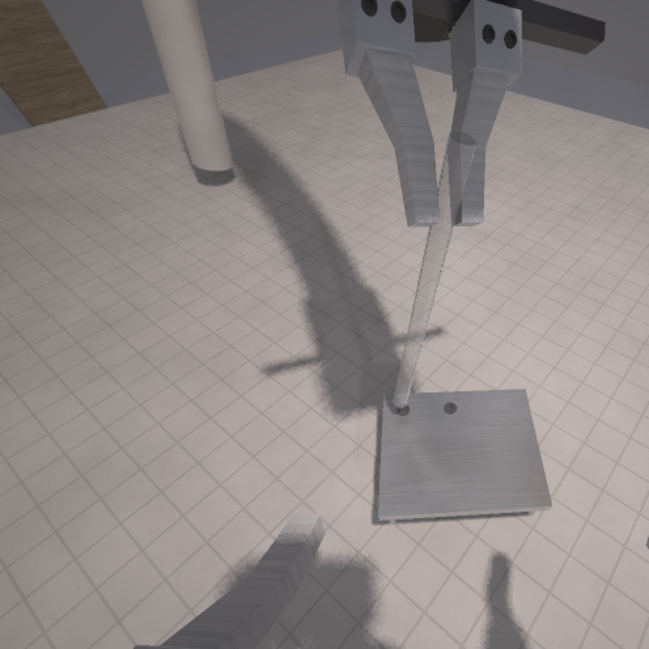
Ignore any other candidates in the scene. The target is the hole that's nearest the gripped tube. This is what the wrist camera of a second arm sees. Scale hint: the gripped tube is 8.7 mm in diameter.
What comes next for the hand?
Swing the gripped tube's top 12 deg to the left and 4 deg further from the camera, pivoting on its tip. Move the gripped tube 1 mm to the right and 1 mm further from the camera. Then guide it straight in.
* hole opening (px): [402, 410]
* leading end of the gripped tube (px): [399, 401]
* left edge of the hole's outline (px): [395, 411]
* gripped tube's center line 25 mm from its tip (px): [405, 380]
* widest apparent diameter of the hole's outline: 14 px
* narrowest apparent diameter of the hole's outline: 12 px
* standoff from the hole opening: 12 mm
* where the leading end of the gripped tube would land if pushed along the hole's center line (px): [401, 411]
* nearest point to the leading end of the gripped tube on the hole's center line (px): [401, 400]
